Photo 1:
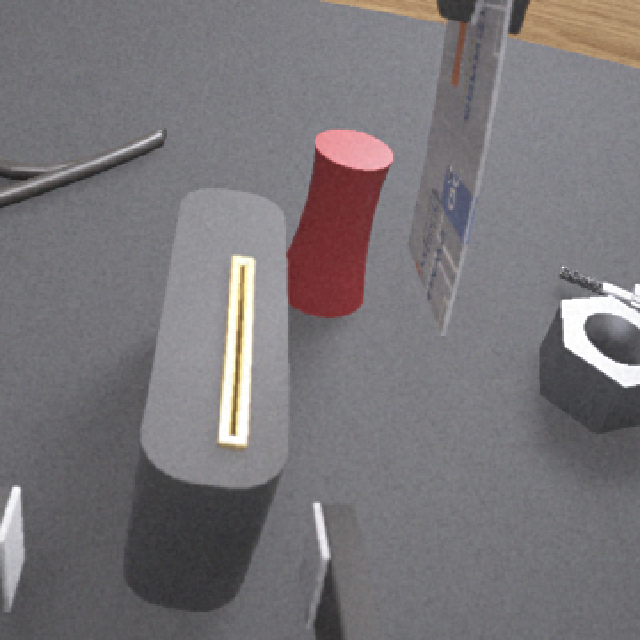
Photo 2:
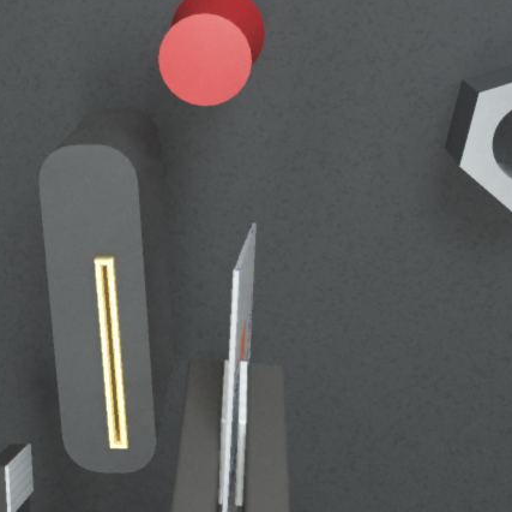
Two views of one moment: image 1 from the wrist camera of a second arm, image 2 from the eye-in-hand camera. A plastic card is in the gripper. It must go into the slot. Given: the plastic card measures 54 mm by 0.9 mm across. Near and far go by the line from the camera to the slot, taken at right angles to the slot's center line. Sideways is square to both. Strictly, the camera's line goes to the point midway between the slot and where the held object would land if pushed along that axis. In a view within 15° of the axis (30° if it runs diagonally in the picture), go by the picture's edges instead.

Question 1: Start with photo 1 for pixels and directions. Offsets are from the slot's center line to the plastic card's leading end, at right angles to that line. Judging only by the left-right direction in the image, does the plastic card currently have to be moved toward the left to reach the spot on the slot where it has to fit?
Yes
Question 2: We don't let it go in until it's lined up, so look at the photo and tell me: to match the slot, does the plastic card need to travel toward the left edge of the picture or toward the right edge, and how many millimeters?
Toward the left edge, 35.4 mm
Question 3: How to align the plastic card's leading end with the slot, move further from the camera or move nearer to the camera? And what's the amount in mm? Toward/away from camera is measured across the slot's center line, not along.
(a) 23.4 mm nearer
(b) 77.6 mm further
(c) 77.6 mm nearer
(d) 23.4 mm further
a
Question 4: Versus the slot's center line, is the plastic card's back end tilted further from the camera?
Yes
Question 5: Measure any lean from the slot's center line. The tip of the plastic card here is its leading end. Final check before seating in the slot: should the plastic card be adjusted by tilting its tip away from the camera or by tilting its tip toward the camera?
It should be adjusted by tilting its tip 15° away from the camera.
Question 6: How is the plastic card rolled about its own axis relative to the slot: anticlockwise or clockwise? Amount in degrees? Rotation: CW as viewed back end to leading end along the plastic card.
Clockwise, 5°
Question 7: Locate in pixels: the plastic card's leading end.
[423, 285]
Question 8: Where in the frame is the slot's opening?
[239, 338]
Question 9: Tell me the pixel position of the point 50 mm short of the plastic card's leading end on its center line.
[467, 60]
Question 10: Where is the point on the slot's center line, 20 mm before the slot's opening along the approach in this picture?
[255, 262]
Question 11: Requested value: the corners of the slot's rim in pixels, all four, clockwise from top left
[240, 264], [246, 265], [236, 430], [230, 429]
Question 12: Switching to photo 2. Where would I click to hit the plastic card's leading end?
[249, 327]
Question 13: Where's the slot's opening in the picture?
[111, 356]
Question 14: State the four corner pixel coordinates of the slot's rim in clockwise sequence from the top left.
[102, 270], [106, 270], [119, 439], [115, 439]
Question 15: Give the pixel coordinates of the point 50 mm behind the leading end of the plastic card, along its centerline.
[239, 382]
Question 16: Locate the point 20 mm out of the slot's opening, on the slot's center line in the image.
[96, 397]
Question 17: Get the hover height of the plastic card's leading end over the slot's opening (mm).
9.6 mm
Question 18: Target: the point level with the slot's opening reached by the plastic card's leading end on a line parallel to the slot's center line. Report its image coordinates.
[250, 309]
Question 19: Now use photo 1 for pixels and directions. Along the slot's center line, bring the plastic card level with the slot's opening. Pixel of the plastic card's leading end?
[412, 318]
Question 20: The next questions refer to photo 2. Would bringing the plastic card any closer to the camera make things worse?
Yes
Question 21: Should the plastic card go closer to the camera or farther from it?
Farther
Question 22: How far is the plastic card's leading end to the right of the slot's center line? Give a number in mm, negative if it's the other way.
+35.1
